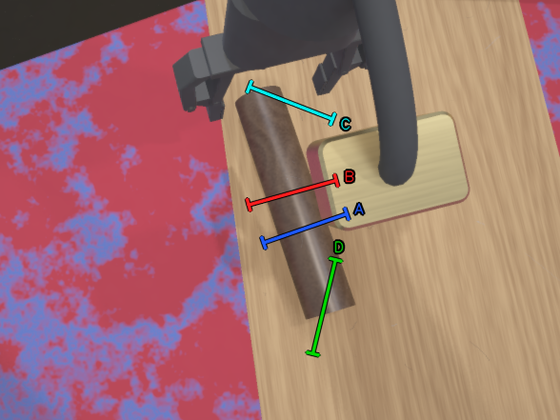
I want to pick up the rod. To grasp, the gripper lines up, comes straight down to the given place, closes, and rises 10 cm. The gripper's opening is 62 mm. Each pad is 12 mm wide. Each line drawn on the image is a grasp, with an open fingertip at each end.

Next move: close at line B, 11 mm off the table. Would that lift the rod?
Yes.
